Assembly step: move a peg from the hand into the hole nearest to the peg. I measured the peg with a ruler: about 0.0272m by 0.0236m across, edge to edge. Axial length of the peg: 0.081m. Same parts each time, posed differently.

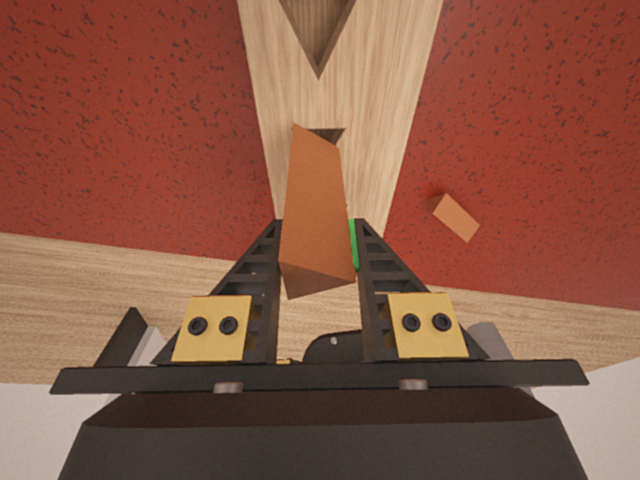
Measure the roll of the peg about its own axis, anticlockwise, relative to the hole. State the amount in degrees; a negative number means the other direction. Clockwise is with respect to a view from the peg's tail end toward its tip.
-31
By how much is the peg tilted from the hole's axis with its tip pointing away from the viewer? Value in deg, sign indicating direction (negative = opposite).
-7
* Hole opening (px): (319, 144)
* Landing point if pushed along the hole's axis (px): (310, 145)

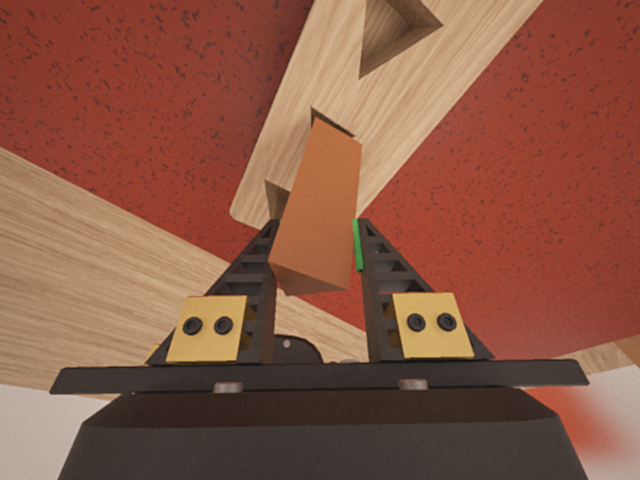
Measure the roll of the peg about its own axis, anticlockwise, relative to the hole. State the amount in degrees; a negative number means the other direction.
4
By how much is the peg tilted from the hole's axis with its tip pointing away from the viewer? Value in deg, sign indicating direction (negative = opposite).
-12
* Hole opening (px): (325, 135)
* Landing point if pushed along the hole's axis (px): (331, 139)

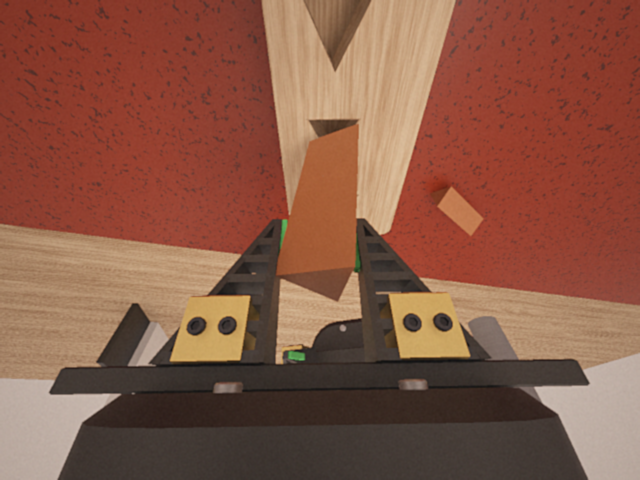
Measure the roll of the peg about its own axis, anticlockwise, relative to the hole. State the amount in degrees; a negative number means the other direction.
23
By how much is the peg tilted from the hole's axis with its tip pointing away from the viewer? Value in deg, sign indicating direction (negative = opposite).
-6
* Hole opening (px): (333, 135)
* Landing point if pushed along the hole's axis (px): (336, 137)

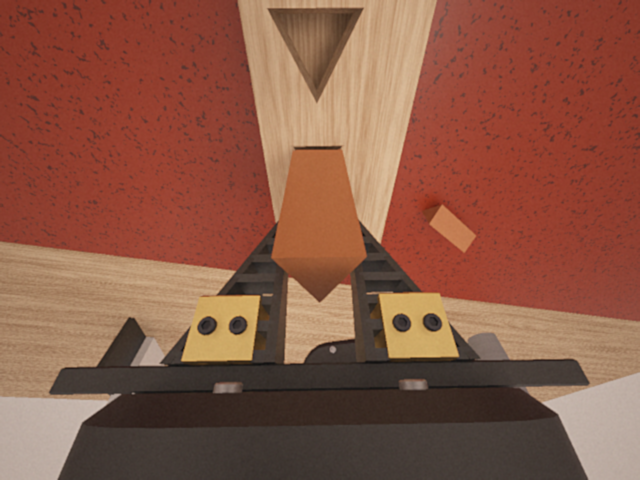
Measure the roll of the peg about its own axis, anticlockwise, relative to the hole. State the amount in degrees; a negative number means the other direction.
0
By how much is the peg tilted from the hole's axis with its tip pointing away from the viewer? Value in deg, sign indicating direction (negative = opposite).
0
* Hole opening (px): (317, 160)
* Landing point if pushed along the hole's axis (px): (317, 160)

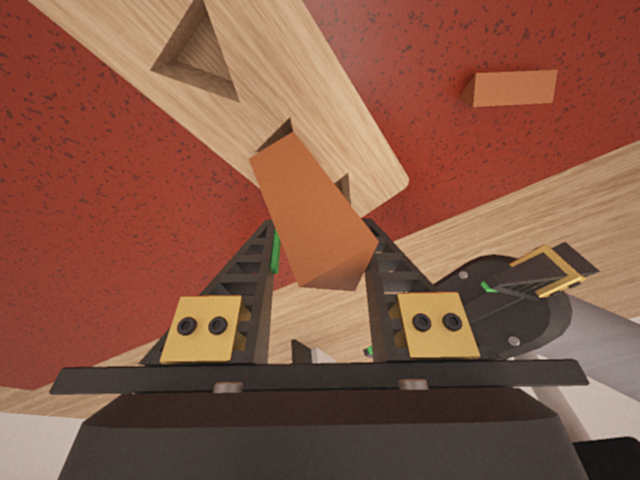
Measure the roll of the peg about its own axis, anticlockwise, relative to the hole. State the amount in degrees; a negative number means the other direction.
-17
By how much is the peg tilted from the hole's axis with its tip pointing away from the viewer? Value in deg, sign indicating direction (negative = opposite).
-3
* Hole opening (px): (282, 146)
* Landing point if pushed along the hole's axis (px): (278, 147)

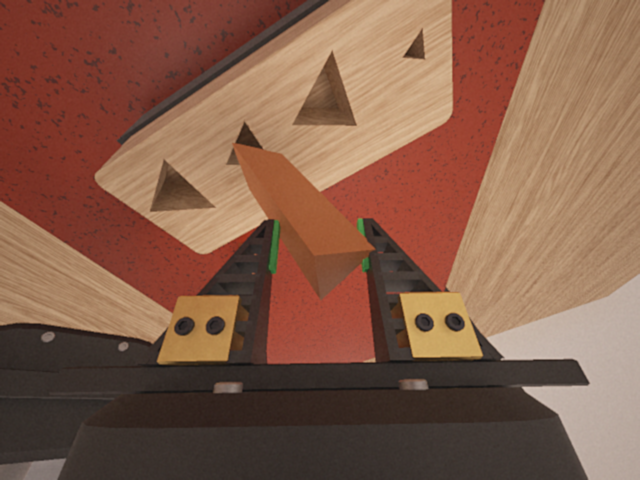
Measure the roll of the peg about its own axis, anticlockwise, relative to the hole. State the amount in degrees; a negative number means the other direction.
40
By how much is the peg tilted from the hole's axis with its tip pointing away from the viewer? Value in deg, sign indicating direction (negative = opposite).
0
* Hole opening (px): (248, 151)
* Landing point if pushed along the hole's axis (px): (254, 151)

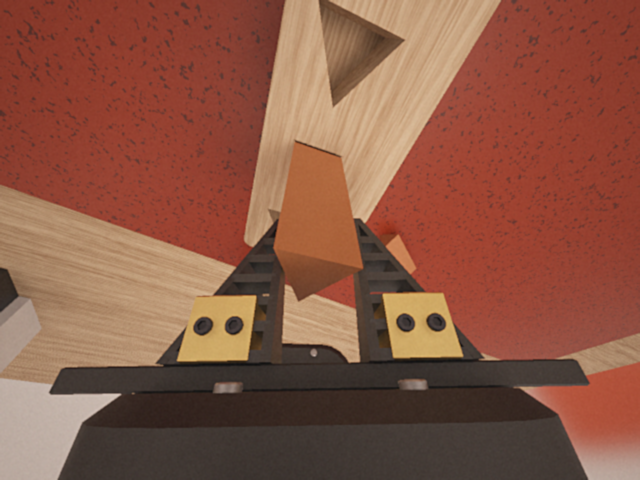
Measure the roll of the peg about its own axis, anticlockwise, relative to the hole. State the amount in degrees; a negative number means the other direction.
0
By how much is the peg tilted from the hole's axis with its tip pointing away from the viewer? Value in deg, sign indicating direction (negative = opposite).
0
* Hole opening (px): (314, 162)
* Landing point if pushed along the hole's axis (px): (314, 162)

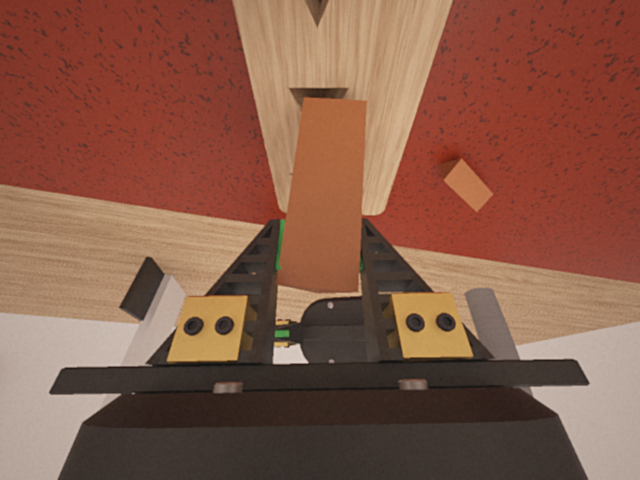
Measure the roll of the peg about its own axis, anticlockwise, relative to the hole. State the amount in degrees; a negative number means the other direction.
0
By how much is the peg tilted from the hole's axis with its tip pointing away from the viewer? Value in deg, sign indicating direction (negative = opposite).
-18
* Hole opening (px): (318, 106)
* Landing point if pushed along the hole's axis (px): (334, 105)
